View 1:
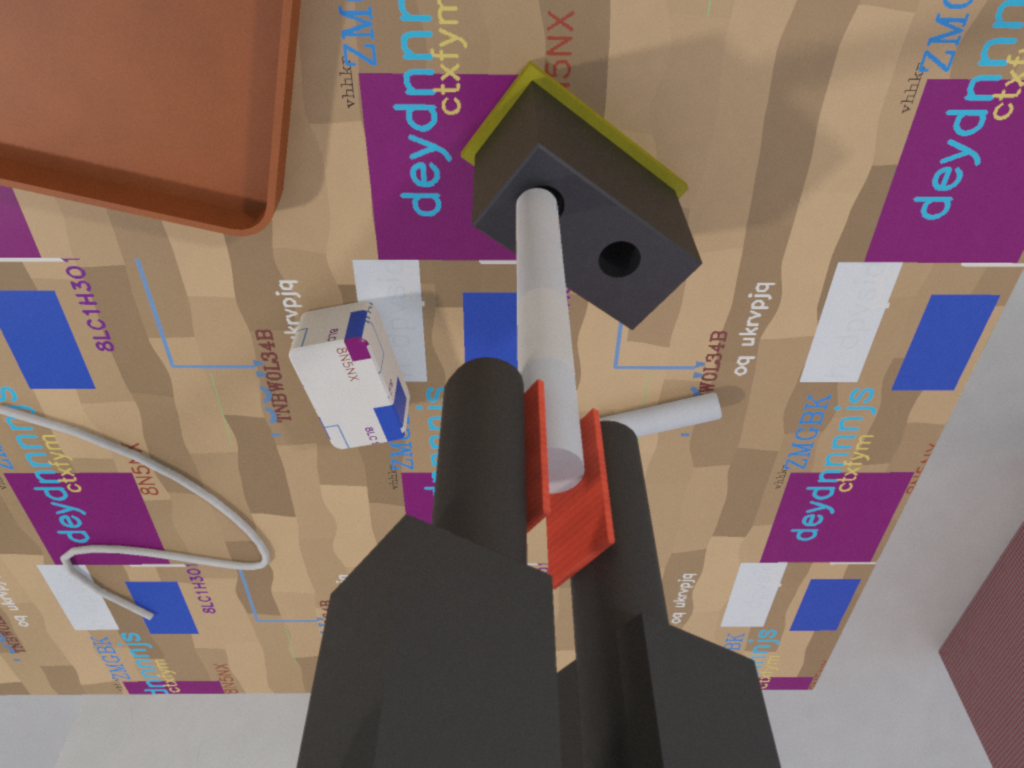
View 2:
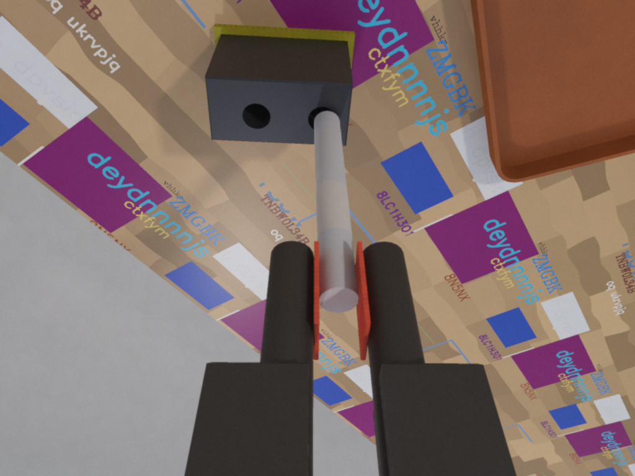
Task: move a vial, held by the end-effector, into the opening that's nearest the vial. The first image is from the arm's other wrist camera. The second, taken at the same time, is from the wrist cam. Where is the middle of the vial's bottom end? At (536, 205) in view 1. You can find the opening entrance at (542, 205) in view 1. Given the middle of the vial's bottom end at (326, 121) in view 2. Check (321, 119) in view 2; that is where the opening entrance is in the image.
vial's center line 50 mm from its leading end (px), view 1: (542, 305)
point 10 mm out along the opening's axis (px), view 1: (544, 223)
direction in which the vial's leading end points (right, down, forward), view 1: [0.00, -0.63, 0.77]
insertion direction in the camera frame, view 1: [-0.02, -0.64, 0.77]
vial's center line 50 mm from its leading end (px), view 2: (331, 190)
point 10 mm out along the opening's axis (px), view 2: (322, 131)
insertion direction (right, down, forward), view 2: [0.00, -0.68, 0.74]
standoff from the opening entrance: 2 mm
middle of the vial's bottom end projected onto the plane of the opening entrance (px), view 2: (326, 119)
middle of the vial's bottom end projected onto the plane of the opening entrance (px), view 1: (536, 202)

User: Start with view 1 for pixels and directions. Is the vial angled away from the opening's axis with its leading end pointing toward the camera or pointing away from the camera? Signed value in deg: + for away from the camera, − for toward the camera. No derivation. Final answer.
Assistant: 1

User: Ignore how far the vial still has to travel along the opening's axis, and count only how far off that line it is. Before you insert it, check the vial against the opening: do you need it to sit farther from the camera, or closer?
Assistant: Farther

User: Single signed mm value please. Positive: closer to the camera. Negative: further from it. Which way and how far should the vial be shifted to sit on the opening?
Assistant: -1

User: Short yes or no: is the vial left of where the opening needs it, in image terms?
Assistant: Yes

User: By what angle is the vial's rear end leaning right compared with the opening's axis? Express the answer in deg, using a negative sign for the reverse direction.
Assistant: -1

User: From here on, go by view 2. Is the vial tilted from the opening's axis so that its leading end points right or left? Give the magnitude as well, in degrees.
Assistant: left, 1°

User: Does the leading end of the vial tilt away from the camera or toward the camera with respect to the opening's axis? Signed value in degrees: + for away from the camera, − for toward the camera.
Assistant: 0
